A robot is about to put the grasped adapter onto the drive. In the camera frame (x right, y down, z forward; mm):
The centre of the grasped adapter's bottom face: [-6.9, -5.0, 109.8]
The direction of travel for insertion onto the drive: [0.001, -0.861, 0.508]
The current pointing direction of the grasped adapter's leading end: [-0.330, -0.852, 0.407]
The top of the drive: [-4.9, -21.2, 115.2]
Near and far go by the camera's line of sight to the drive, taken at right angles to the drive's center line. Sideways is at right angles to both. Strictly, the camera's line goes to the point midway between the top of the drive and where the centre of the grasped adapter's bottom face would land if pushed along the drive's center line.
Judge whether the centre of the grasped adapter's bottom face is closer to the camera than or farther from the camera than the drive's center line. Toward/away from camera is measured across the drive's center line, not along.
Farther
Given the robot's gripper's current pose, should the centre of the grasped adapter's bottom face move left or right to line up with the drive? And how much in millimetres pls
Right, 2 mm
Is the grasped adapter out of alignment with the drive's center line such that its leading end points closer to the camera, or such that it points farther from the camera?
Closer
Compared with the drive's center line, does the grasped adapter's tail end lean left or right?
Right
